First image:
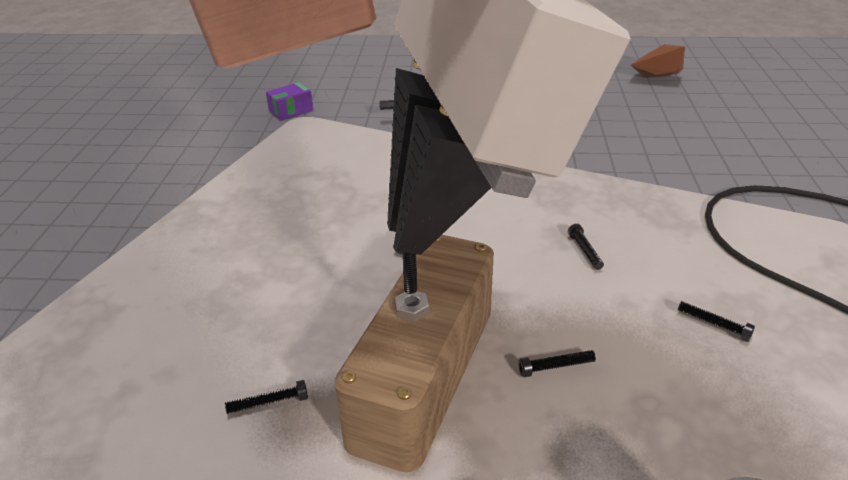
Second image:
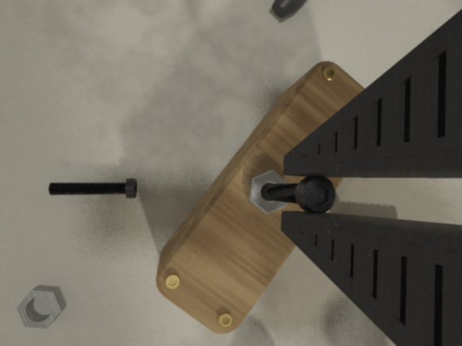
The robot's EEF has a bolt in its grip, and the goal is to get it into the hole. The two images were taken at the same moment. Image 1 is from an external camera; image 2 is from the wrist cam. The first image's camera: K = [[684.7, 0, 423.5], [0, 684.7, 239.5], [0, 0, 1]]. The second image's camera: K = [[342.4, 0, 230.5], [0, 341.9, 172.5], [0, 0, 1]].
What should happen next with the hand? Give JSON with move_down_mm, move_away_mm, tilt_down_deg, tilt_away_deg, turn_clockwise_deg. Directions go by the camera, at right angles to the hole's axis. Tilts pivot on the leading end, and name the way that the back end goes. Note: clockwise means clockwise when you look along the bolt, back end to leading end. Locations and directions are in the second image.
{"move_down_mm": 0.0, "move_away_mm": 0.2, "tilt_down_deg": 0, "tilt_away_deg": 0, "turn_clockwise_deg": 0}
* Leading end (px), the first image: (410, 290)
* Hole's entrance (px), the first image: (411, 300)
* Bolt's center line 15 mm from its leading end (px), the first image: (409, 257)
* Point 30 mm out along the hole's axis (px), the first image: (409, 235)
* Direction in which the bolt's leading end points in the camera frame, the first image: [0.02, 0.80, 0.60]
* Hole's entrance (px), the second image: (270, 191)
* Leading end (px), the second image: (274, 192)
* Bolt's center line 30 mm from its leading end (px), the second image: (318, 194)
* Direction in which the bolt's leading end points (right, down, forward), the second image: [-0.17, 0.04, 0.98]
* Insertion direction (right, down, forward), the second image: [-0.17, 0.04, 0.99]
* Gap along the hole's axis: 5.2 mm
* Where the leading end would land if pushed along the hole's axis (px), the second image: (269, 192)
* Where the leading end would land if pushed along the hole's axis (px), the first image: (411, 300)
